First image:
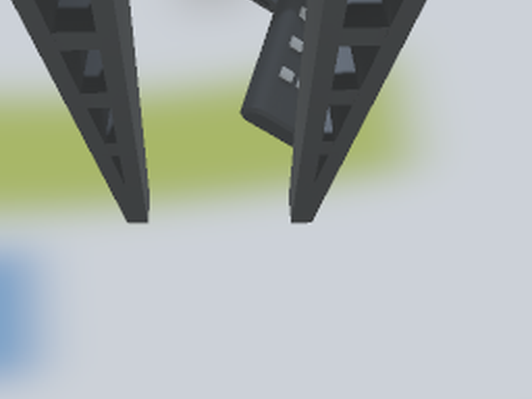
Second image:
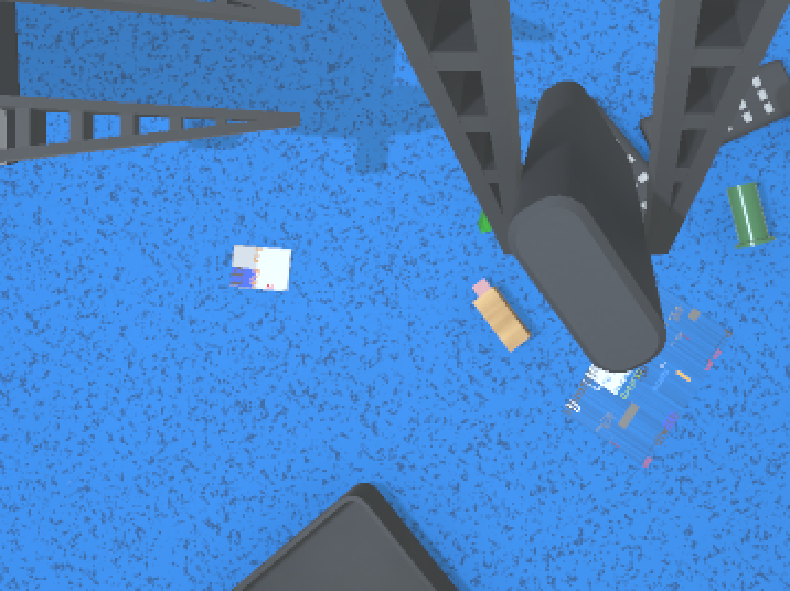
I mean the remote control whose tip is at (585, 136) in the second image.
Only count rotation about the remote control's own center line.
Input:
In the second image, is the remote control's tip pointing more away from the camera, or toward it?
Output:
Away

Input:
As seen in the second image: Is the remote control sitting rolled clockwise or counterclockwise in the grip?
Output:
Counterclockwise
